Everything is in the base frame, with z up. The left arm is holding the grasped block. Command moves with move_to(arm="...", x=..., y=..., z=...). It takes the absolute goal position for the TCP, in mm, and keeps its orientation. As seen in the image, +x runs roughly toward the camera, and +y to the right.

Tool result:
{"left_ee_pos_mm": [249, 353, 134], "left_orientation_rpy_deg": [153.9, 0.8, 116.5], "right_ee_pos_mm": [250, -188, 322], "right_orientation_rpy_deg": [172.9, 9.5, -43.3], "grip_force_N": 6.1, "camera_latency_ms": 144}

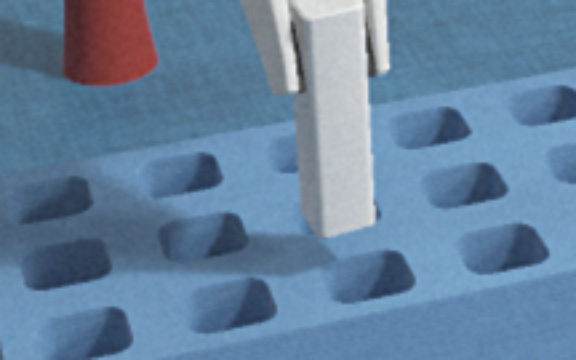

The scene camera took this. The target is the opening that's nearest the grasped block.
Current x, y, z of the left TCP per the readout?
[249, 353, 134]

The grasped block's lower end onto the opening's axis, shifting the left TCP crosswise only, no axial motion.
move_to(arm="left", x=257, y=360, z=134)
